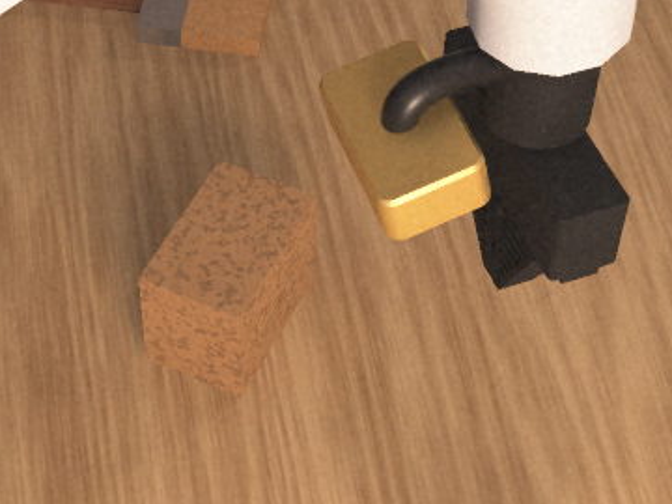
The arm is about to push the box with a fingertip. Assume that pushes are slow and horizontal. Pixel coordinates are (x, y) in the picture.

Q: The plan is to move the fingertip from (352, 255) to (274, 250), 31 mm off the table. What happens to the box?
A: It slides, and turns counterclockwise by about 25° (seen from above).
